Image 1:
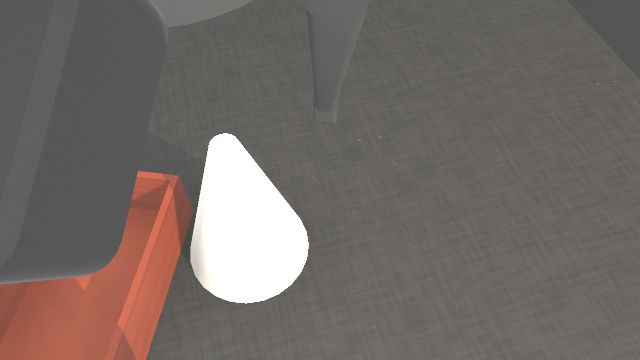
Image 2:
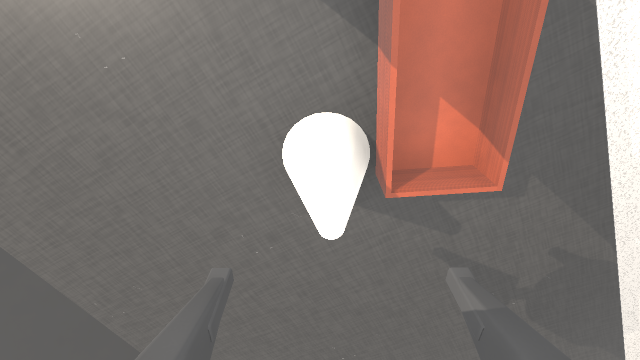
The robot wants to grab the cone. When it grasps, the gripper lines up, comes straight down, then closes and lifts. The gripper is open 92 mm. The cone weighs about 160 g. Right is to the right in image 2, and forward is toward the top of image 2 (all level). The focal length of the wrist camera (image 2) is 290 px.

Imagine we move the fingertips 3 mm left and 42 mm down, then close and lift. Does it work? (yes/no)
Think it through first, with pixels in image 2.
Open fingertips: (246, 218) and (410, 218)
Their height above the table: 92 mm
Way in: clear.
The fingers overlap it by 10 mm from their tips.
Width at the pads: 18 mm
Once gripped, the pads press on it about 15° from head-on.
Weight: about 160 g
Center of mass: (327, 171), 0 mm horizontally from the middle of where it's gripped
The pads can hold that.
Answer: yes

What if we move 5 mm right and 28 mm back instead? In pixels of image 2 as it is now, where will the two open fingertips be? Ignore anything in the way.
(250, 318) and (444, 317)

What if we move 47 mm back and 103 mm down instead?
(273, 223) and (385, 223)

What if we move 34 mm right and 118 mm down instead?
(314, 163) and (429, 163)

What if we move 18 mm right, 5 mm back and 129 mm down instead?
(295, 163) and (405, 163)

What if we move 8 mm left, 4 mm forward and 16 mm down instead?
(224, 243) and (418, 242)

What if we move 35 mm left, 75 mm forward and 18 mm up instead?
(38, 110) and (397, 111)

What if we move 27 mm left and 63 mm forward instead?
(126, 132) and (404, 133)
